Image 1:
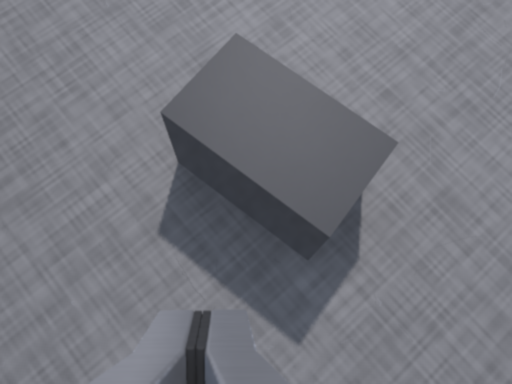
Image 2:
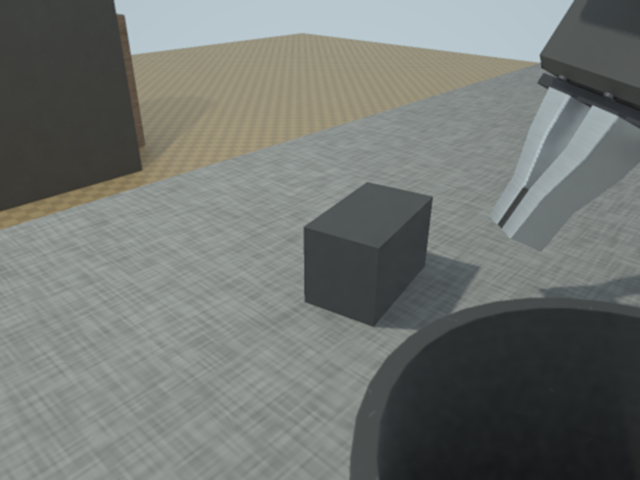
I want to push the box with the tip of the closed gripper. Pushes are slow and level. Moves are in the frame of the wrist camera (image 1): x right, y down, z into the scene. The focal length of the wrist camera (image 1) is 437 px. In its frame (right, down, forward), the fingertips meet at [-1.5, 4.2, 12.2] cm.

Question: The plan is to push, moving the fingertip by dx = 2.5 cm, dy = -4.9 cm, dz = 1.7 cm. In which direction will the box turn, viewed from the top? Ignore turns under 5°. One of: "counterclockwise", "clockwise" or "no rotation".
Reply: counterclockwise

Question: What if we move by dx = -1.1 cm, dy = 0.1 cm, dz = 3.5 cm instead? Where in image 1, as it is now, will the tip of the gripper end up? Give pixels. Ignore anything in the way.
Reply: [184, 311]

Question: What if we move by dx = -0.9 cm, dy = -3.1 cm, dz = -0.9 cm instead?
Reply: [165, 233]
